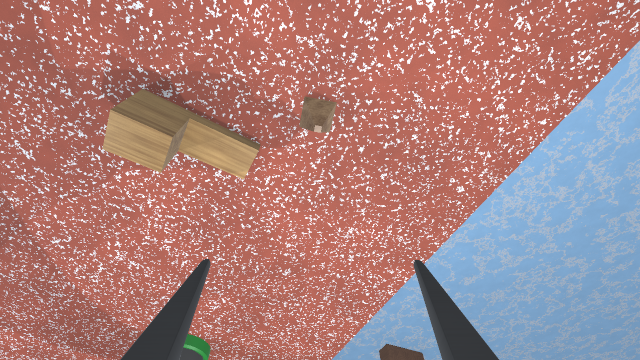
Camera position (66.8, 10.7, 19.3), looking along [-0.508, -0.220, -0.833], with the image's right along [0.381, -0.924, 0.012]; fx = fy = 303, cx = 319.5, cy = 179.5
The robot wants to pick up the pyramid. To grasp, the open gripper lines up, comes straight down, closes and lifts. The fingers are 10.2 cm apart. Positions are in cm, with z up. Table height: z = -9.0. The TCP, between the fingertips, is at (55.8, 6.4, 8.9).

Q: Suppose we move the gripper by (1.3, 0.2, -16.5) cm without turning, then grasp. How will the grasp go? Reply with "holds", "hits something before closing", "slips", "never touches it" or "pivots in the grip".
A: holds

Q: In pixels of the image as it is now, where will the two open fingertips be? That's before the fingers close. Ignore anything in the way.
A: (262, 113) and (372, 115)

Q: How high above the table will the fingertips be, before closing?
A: 1.4 cm

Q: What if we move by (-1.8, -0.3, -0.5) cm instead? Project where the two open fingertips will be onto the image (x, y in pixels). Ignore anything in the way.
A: (211, 276) and (398, 277)

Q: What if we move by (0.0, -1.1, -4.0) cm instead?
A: (246, 215) and (411, 216)

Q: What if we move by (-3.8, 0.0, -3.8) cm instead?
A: (215, 253) and (368, 254)

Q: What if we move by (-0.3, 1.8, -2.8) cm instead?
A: (190, 218) and (370, 219)
